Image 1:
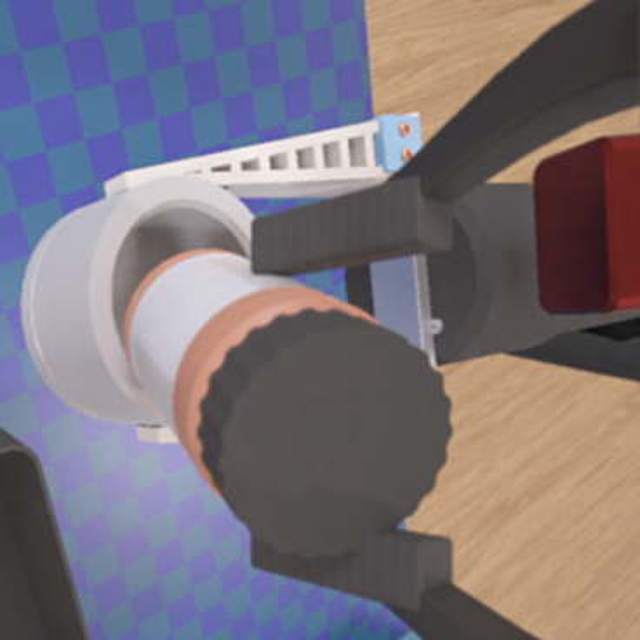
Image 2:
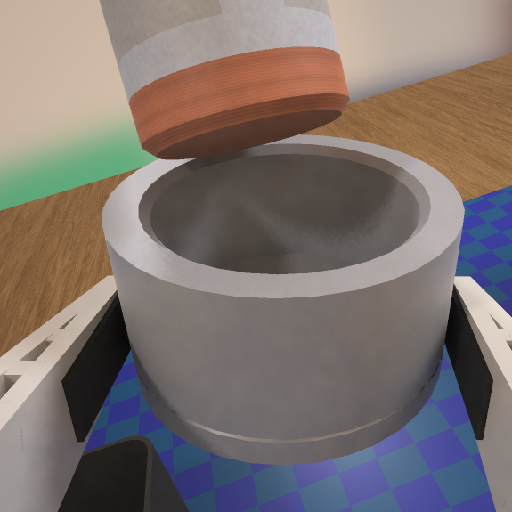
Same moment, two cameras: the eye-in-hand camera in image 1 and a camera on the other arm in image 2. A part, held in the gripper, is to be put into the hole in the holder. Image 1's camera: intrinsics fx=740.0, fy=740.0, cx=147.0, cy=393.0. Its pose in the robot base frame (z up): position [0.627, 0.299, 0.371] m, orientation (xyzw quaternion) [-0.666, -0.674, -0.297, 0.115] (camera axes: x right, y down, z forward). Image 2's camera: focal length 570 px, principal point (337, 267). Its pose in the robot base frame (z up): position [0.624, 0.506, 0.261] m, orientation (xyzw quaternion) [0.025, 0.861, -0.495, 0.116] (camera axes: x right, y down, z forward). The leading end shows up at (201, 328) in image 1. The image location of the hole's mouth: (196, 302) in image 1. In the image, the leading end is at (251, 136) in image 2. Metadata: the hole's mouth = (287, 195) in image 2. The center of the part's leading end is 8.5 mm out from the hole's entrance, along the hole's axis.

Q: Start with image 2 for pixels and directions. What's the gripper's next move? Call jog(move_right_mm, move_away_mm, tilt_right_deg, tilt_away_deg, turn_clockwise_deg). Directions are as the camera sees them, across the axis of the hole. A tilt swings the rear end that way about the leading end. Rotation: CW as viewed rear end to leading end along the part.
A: jog(5.9, -7.2, 12, -27, 0)
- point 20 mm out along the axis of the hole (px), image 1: (252, 293)
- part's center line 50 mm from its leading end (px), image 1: (278, 395)
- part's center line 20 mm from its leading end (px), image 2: (221, 23)
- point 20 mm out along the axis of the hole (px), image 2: (283, 81)
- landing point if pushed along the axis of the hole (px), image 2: (254, 179)
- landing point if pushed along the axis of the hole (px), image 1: (178, 331)
